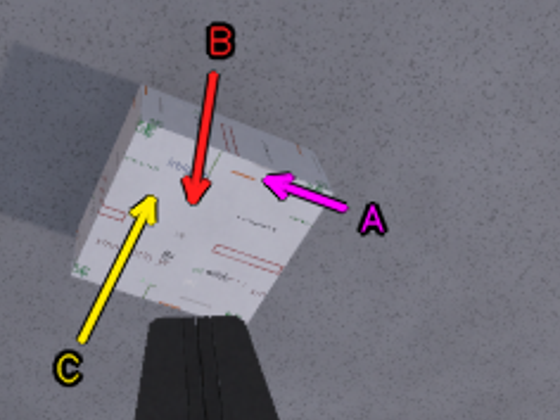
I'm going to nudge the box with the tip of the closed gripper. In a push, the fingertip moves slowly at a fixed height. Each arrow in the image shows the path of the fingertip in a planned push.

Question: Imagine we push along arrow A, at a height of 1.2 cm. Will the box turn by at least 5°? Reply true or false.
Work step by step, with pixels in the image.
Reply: The push goes from (343, 208) to (268, 180).
In the image, it goes mostly left.
The center of mass is at (194, 211). Projected to the push's height, it's at (193, 207).
The push's line passes above the center of mass.
Pushing left, above the center of mass, turns it counterclockwise.
Answer: true
